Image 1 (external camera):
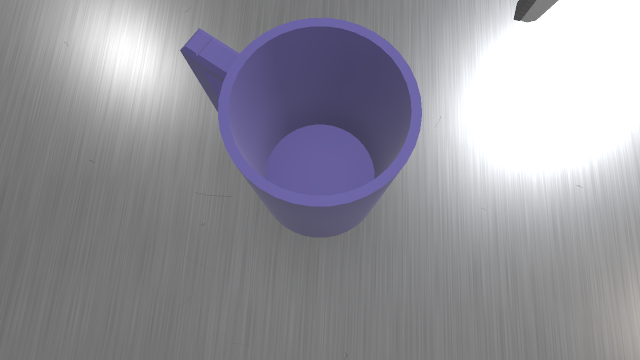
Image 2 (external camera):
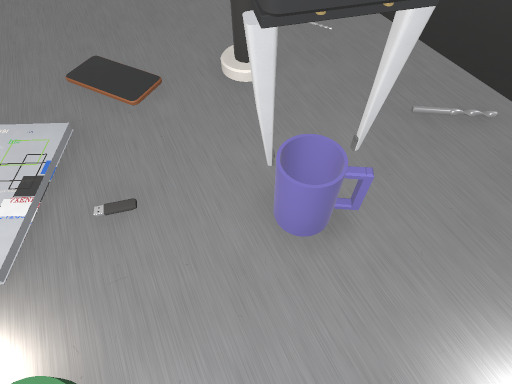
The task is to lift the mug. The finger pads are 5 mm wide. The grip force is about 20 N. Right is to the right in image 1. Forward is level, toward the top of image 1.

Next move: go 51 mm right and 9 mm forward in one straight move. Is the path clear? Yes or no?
Yes
